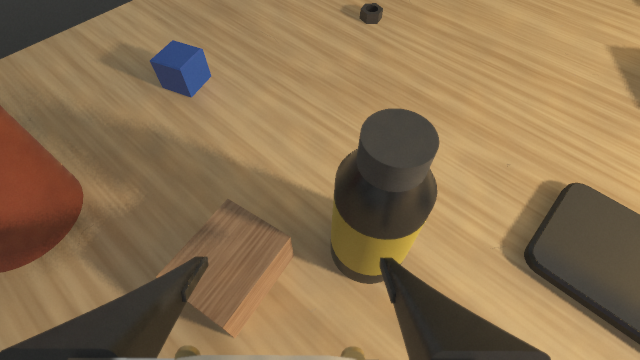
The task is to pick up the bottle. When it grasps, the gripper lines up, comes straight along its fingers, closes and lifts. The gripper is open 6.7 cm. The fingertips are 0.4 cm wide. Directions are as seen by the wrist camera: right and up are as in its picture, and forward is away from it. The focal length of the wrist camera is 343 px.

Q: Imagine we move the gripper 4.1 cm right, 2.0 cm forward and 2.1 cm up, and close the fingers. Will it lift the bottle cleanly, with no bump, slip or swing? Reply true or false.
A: true
